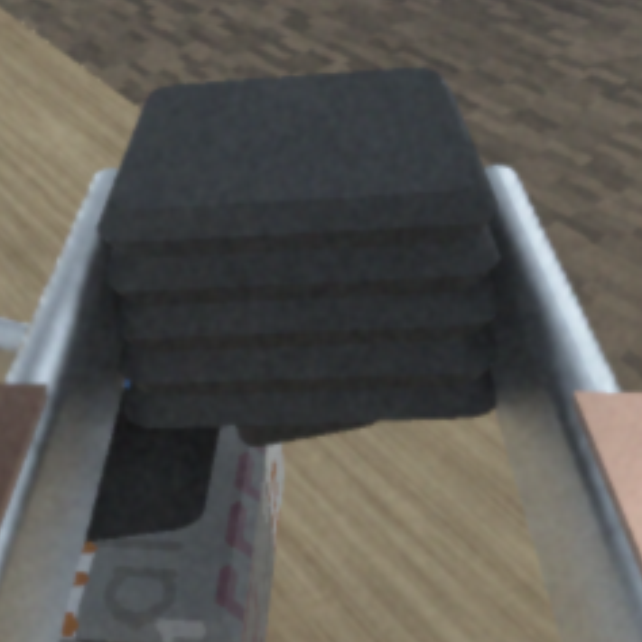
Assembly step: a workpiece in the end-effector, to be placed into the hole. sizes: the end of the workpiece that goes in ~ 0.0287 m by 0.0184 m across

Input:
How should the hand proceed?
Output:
Swing the workpiece's tail end 6 degrees toward the camera, pivoting on its leading end. Turn it 5 degrees clockwise, as seen from its tail end. Move the workpiece 23.9 mm left and 3.4 mm away from the camera. Then slide it straight in.
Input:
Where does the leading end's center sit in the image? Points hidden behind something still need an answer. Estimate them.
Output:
[311, 378]
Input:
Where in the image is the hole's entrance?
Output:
[144, 460]
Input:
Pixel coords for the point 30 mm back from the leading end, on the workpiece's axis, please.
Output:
[294, 171]
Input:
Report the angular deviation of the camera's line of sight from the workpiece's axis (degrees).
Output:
55 degrees
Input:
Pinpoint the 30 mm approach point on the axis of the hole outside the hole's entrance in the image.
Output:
[114, 285]
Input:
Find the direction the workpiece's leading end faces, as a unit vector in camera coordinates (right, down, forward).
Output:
[0.11, 0.93, 0.35]
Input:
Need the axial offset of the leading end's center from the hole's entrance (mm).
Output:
14.0 mm
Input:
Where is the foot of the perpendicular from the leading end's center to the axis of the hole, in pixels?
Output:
[131, 383]
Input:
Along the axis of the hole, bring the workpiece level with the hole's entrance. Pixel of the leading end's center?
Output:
[317, 457]
